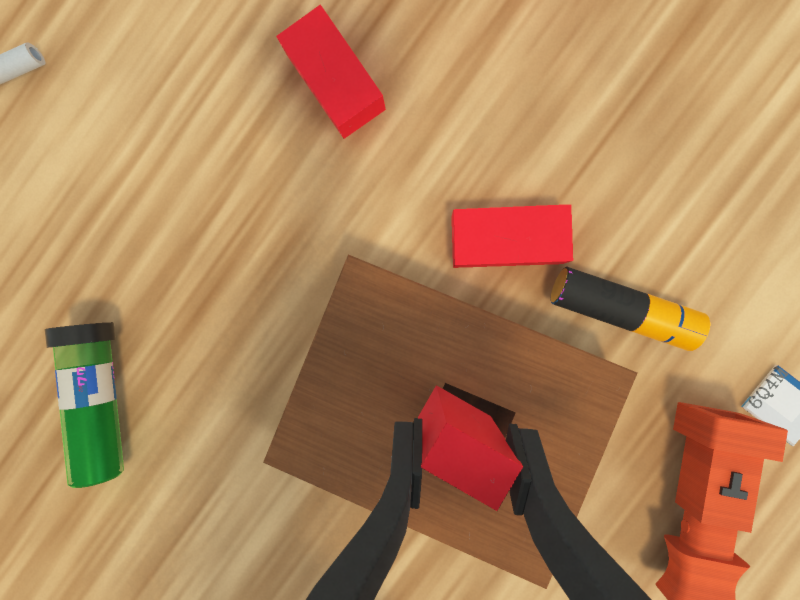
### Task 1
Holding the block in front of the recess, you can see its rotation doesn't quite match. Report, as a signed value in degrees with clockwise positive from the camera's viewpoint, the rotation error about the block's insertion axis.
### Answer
+7 degrees

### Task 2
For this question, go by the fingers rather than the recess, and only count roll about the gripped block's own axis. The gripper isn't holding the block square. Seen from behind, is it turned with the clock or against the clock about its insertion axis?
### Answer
It's turned with the clock.

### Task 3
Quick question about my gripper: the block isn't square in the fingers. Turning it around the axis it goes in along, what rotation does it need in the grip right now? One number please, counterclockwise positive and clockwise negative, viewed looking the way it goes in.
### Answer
27°

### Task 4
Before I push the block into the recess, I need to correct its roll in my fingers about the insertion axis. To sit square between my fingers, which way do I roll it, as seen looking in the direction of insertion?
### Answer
Counterclockwise

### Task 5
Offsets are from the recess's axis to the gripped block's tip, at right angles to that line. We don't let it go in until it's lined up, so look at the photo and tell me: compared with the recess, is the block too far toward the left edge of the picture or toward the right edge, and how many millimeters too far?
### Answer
Toward the left edge, 5 mm

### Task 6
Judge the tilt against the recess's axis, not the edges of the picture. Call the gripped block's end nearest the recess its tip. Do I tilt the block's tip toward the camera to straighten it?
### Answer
No.

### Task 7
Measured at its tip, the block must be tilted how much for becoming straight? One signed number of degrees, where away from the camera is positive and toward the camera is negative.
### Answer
+2°

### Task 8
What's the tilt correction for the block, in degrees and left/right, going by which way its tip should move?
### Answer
2° right

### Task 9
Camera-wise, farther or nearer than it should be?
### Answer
Nearer
